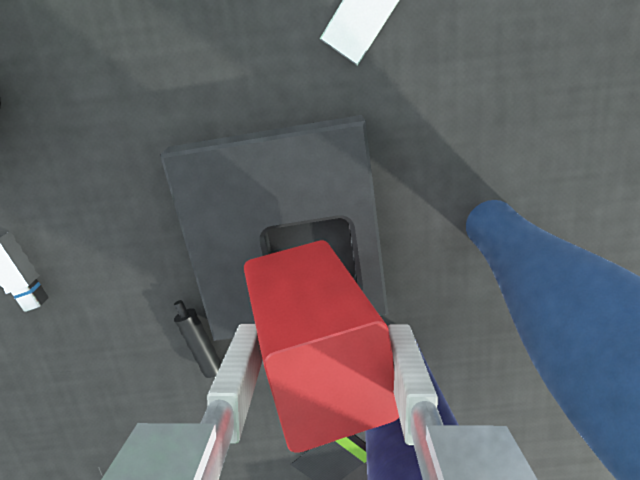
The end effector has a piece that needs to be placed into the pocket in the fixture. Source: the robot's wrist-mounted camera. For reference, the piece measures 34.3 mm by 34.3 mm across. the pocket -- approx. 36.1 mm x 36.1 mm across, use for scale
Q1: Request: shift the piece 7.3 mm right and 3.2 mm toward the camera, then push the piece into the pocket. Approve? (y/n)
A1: No. Tilt the piece's tail end 11.0 degrees left and 3.7 degrees away from the camera, pivoting on its leading end. Turn it 2.1 degrees clockwise, as seen from its tail end. Then make that move, and guide it straight in.
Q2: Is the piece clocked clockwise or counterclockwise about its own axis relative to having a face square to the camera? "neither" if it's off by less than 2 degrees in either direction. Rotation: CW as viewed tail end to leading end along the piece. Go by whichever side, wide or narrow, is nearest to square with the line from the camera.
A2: clockwise
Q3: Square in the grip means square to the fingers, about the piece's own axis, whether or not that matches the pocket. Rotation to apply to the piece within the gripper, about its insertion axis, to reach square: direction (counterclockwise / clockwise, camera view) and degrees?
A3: clockwise, 11.0°
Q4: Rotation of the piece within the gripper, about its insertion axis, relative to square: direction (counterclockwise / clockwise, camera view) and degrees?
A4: counterclockwise, 11.0°
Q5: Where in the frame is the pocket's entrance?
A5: (312, 264)
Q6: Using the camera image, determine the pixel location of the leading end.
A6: (294, 288)
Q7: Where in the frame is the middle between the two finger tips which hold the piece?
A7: (324, 343)
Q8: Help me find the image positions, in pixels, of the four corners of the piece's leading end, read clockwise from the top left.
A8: (243, 262), (326, 239), (341, 312), (263, 335)
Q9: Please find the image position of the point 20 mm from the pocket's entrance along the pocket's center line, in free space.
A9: (313, 286)
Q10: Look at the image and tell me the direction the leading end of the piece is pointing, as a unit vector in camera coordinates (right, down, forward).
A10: [-0.22, -0.32, 0.92]
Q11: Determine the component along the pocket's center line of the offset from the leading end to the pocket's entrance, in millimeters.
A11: 15.6
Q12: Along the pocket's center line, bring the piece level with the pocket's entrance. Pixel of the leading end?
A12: (295, 270)
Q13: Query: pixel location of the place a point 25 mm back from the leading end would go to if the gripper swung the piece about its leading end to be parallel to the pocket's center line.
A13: (293, 322)
